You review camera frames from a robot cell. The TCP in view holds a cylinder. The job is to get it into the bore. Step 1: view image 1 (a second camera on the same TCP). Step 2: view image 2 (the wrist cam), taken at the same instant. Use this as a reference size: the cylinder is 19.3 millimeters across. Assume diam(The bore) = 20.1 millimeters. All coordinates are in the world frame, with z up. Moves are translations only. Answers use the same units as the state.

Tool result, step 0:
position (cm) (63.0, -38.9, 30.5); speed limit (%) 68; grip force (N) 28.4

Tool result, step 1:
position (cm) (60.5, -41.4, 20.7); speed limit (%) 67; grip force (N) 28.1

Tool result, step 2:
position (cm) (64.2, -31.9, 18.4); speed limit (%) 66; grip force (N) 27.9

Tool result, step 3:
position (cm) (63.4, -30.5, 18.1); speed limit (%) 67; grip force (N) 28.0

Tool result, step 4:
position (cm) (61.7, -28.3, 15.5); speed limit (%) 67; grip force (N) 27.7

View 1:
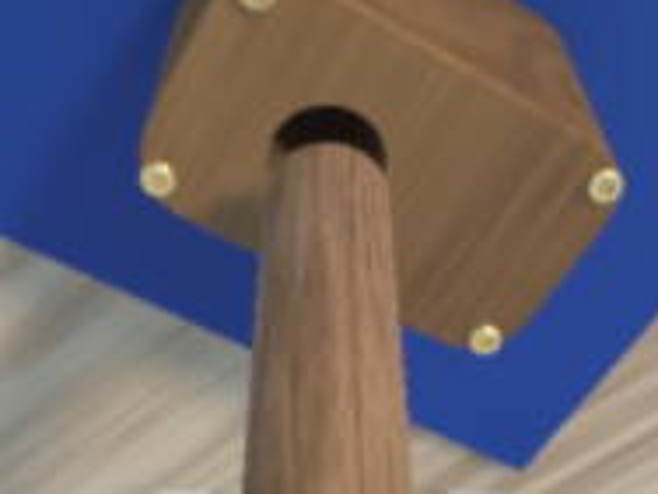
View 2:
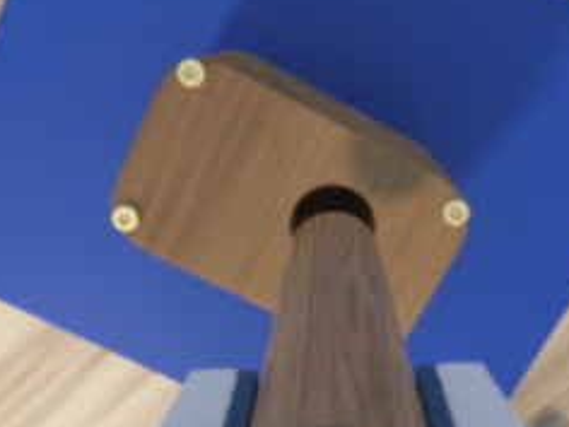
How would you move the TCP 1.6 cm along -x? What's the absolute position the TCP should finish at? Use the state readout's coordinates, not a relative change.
(60.1, -28.3, 15.5)
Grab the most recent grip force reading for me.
27.7 N
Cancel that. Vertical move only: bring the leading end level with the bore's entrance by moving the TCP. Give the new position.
(61.7, -28.3, 13.7)
